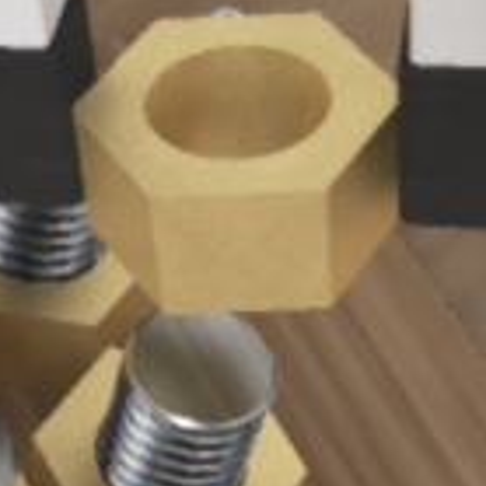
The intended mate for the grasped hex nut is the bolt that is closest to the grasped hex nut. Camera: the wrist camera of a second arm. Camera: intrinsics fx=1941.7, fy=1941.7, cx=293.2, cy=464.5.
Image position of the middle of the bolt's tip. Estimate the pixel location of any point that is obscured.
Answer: (202, 363)

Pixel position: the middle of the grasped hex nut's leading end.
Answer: (247, 219)

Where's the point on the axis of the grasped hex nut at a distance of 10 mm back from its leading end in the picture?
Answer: (240, 133)

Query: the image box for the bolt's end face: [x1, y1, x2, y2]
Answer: [130, 304, 272, 423]

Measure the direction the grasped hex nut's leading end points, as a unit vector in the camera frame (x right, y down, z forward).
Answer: [0.04, 0.68, 0.73]

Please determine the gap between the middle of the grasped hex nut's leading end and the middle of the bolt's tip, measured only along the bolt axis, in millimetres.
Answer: 18 mm

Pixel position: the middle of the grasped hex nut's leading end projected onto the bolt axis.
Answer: (239, 250)

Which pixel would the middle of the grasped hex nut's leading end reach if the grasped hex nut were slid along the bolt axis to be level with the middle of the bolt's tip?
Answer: (209, 333)

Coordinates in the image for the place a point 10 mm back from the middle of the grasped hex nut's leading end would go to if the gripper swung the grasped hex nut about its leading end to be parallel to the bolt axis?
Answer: (270, 148)

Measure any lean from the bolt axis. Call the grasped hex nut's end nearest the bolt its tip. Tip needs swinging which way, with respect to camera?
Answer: Away from the camera.

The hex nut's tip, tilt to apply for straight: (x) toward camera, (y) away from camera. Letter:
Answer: y

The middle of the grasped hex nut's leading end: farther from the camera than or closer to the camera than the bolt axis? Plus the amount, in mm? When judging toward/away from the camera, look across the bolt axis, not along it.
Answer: Farther, 4 mm

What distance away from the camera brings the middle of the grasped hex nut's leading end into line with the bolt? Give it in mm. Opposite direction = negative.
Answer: -4

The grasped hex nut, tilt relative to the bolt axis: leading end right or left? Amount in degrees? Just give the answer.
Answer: Right, 17 degrees
